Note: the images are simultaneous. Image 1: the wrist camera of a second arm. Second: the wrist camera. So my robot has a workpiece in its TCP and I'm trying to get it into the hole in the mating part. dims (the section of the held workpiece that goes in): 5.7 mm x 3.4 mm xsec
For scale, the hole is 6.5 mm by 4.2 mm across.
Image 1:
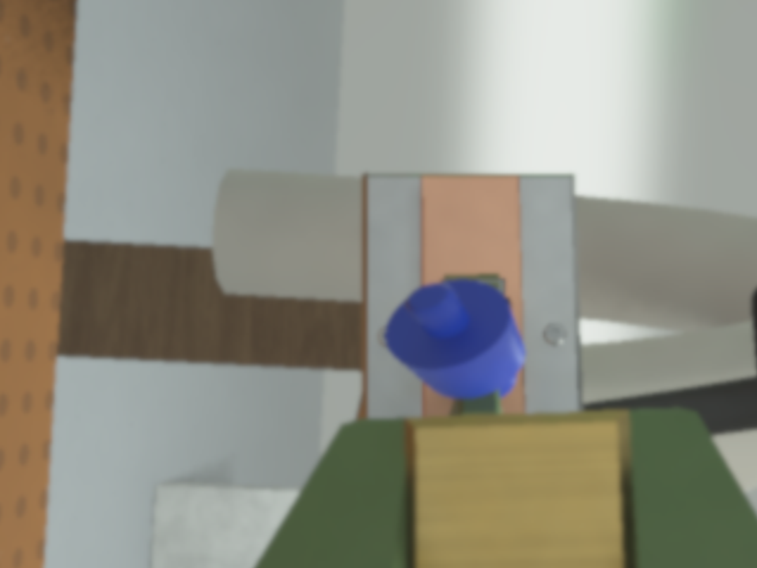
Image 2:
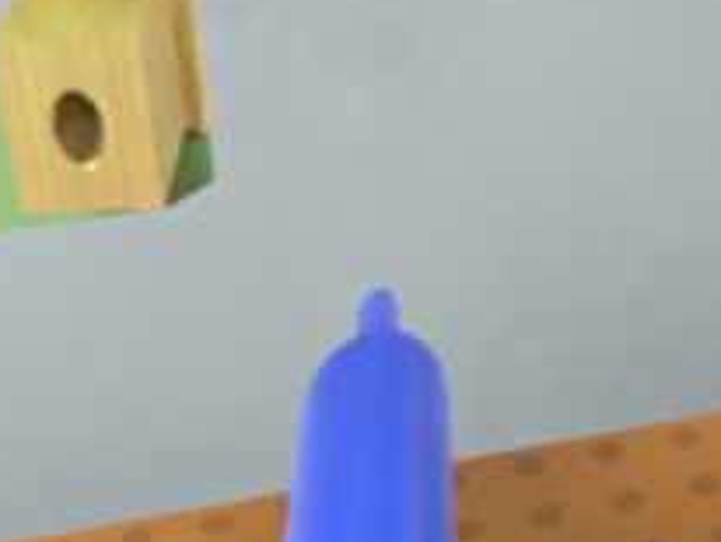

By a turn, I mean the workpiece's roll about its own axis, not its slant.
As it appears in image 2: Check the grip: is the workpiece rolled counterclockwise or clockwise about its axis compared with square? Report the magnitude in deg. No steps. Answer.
Clockwise, 16°
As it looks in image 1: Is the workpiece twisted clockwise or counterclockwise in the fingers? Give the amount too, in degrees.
Counterclockwise, 16°
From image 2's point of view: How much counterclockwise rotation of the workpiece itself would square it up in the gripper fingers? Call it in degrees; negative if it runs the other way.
+16
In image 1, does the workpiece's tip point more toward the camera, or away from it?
Toward
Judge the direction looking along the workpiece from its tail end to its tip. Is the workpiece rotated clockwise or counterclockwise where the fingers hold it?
Clockwise
